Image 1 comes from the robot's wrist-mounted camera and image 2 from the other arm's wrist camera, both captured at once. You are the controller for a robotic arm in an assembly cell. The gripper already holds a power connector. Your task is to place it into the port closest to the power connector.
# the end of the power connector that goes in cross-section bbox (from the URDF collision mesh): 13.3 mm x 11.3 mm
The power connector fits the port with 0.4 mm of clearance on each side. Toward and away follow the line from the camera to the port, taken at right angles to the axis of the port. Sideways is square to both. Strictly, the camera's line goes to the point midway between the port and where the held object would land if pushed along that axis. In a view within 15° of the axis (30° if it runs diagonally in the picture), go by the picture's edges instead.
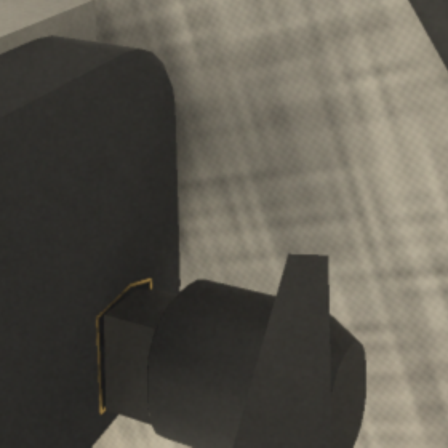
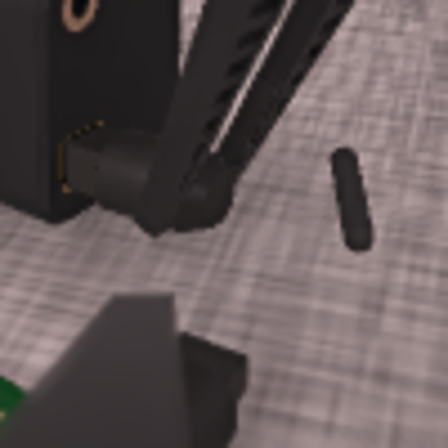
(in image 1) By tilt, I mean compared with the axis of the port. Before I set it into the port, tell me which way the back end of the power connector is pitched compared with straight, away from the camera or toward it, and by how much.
Toward the camera by 3.8°
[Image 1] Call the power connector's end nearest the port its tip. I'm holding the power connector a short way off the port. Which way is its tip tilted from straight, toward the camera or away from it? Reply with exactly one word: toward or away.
away
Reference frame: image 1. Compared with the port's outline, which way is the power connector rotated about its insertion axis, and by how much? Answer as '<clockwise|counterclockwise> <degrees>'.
clockwise 5.6
